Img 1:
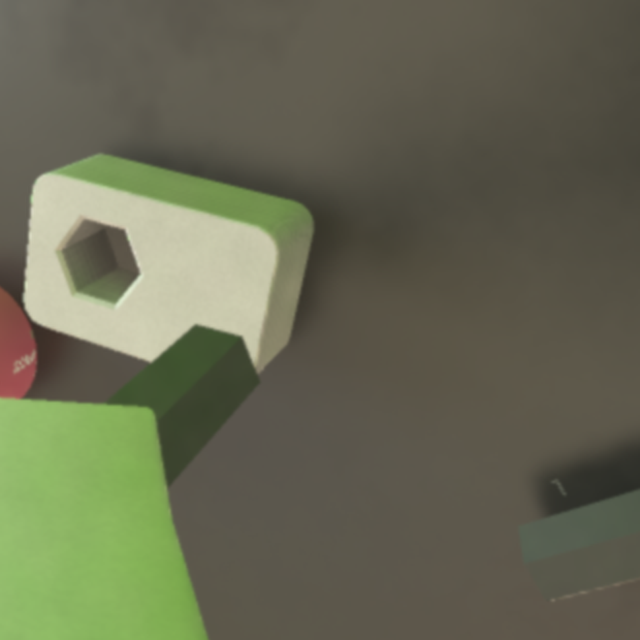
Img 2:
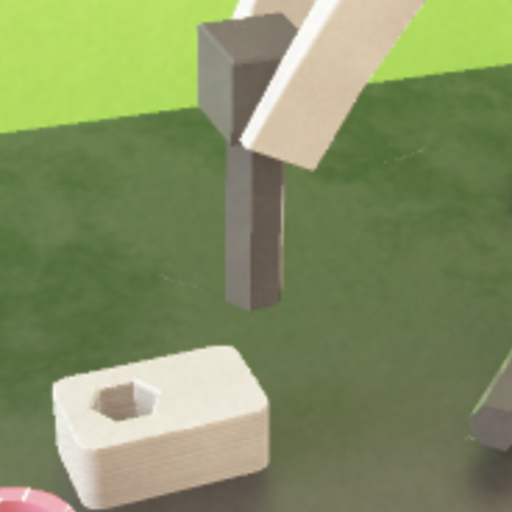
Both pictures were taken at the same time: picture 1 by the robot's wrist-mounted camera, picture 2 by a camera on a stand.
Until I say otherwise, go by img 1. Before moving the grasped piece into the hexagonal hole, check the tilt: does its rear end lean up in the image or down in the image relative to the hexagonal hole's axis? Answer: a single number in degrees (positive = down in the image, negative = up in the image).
1
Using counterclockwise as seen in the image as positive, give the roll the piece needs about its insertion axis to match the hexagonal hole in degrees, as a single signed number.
-2
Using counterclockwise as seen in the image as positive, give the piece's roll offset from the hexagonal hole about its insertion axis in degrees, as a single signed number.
2
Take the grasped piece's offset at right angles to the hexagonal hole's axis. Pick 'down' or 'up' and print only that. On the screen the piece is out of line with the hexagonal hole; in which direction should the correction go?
up
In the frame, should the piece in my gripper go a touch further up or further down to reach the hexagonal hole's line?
up
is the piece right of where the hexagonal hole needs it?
yes
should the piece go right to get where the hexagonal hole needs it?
no
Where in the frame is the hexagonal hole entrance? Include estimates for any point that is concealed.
(98, 262)
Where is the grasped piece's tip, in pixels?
(213, 368)
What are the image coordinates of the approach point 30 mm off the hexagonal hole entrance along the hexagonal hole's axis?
(24, 303)
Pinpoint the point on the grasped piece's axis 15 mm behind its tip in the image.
(180, 402)
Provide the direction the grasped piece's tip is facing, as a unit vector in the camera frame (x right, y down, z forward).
[0.48, -0.39, 0.79]
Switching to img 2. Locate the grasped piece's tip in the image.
(253, 294)
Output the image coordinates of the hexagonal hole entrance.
(125, 399)
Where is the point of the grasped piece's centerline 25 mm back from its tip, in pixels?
(255, 222)
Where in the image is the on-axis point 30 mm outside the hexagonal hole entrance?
(120, 316)
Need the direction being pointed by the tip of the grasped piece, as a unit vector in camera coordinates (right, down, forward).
[-0.10, 0.81, 0.58]
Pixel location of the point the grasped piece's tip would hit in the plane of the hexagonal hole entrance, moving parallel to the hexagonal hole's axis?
(254, 373)
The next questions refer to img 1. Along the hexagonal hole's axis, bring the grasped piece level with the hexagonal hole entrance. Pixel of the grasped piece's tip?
(268, 318)
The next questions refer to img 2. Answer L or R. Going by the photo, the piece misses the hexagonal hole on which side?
R
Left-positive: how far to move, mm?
38.3 mm
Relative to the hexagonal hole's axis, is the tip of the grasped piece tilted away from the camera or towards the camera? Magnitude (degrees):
1 deg away
